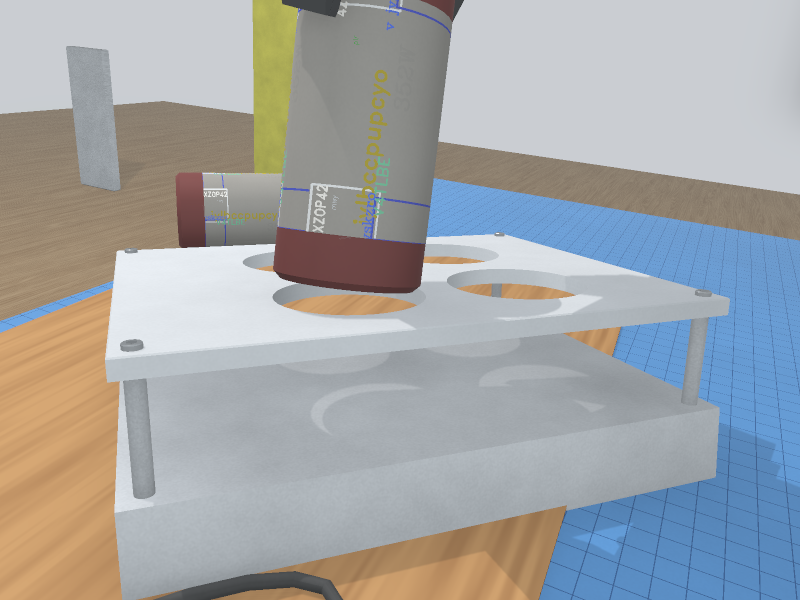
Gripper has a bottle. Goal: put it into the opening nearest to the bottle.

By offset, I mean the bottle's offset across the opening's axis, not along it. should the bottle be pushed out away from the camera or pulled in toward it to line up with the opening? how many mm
pushed out away from the camera, 4.7 mm
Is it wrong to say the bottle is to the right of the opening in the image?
Yes
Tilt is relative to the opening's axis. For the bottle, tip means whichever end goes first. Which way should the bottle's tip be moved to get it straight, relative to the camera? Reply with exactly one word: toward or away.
away
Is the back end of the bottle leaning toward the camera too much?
No
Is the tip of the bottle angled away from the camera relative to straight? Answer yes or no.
no
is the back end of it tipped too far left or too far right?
right
